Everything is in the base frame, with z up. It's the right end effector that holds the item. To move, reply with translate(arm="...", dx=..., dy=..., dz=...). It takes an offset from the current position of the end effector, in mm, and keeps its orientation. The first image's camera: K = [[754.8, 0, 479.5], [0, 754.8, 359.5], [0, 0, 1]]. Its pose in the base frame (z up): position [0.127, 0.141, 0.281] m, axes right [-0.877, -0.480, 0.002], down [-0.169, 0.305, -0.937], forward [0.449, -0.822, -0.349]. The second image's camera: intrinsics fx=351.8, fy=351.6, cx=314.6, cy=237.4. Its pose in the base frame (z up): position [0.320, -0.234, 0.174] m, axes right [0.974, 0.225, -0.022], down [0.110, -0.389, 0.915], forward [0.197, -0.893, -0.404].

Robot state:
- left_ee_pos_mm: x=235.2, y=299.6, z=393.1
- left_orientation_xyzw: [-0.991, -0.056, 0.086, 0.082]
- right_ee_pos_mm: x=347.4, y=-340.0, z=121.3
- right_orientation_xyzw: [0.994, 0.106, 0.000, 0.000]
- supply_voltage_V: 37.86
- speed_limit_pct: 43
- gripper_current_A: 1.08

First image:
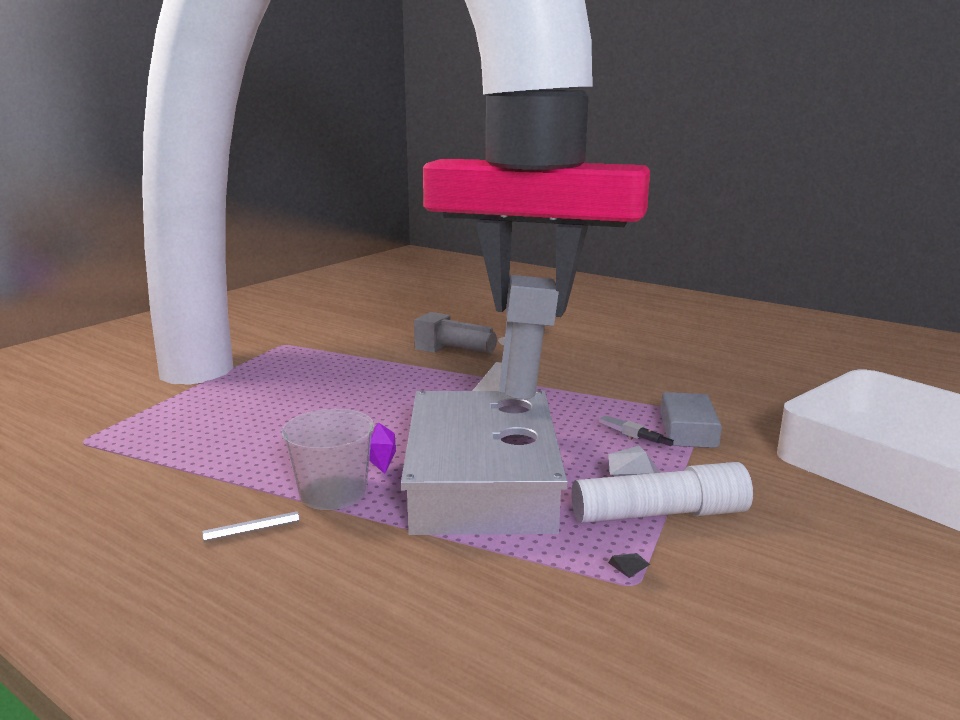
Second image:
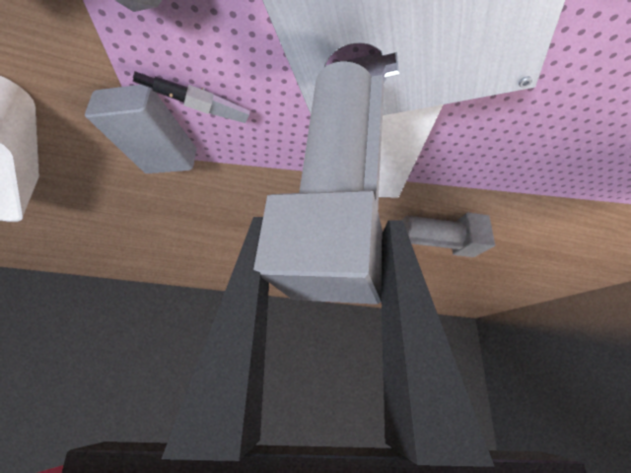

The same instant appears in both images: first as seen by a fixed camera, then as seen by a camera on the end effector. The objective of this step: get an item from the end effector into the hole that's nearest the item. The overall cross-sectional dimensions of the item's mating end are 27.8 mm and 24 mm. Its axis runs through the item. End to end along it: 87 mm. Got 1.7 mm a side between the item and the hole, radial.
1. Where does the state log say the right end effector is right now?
x=347.4, y=-340.0, z=121.3
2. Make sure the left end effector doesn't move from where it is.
translate(arm="left", dx=0.0, dy=0.0, dz=0.0)
